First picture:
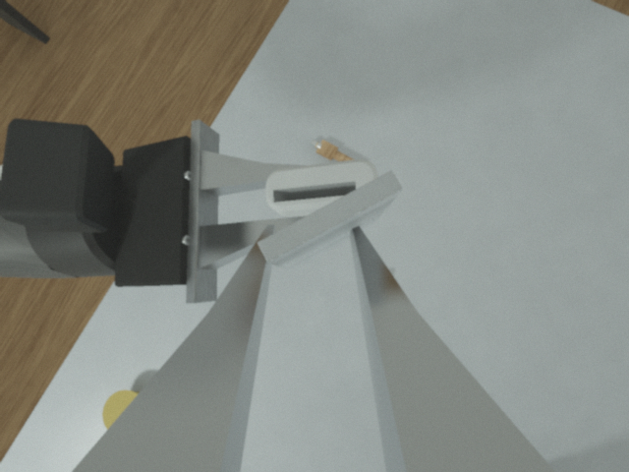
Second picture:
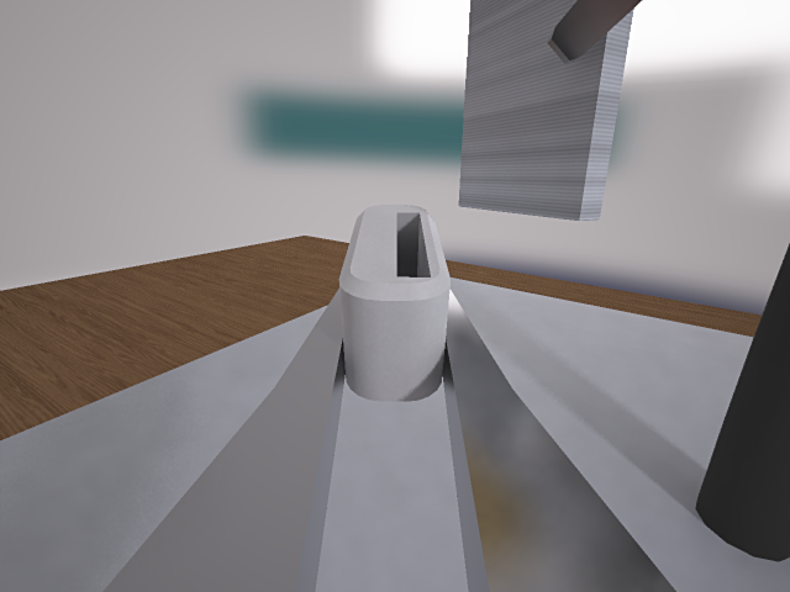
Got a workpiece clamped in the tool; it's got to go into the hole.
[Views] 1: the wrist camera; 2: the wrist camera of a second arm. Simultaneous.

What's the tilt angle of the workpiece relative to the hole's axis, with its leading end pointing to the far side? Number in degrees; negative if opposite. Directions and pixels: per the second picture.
-12
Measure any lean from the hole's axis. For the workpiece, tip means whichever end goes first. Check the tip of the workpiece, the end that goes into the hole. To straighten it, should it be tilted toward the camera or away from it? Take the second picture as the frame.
Away from it
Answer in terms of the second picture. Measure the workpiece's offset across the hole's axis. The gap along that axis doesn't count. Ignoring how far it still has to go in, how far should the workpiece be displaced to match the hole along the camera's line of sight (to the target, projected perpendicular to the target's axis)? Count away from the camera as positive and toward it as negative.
-10 mm
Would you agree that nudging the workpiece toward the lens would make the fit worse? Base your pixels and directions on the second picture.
No
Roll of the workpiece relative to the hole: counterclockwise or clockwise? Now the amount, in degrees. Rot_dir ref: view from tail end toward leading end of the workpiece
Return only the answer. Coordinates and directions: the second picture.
counterclockwise, 27°
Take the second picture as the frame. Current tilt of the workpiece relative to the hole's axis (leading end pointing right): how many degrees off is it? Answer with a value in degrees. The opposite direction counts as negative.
2
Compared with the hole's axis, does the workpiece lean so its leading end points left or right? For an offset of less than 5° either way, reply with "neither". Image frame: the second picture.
neither
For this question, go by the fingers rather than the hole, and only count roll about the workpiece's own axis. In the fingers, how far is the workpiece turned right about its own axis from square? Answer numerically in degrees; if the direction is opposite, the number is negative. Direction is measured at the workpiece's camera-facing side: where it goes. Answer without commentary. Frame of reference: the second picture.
28
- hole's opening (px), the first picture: (313, 192)
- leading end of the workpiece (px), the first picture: (327, 244)
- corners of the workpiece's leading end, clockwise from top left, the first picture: (284, 259), (363, 217), (369, 228), (290, 271)
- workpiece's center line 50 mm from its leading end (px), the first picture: (330, 215)
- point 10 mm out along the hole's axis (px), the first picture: (307, 184)
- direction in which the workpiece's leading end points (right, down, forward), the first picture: [0.03, 0.15, 0.99]
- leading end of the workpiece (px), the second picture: (517, 212)
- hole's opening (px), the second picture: (410, 238)
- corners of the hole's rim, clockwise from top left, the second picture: (396, 212), (419, 213), (430, 277), (396, 277)
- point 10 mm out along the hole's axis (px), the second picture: (412, 189)
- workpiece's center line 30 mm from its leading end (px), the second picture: (533, 49)
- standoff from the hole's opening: 4 mm
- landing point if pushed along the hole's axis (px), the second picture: (514, 230)
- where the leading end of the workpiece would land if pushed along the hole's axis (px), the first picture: (329, 245)
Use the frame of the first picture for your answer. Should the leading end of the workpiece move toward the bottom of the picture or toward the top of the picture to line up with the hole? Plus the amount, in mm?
up, 22 mm
